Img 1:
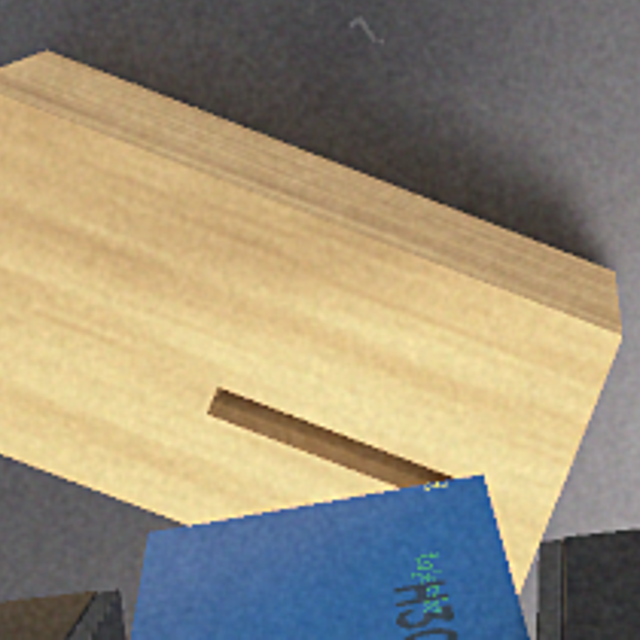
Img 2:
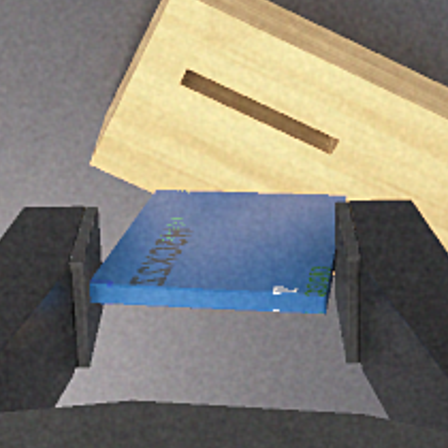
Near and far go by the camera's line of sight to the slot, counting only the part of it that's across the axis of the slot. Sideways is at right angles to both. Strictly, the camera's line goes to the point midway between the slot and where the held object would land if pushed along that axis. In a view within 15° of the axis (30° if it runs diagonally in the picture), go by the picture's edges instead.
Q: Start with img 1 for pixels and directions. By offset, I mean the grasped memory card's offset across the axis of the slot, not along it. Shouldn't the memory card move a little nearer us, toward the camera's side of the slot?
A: No
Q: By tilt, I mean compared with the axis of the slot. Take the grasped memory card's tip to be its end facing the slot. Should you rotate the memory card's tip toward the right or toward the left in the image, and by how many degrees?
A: Toward the right, 10°
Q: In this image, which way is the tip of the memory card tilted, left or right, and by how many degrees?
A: Left, 10 degrees
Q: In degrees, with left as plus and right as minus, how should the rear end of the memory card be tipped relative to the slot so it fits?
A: +10°
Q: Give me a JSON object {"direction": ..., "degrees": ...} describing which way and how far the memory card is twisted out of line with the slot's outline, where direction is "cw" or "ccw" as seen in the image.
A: {"direction": "ccw", "degrees": 28}
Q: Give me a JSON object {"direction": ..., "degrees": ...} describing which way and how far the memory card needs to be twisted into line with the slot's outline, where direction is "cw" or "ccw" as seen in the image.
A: {"direction": "cw", "degrees": 28}
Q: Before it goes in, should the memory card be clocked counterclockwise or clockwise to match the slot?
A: clockwise
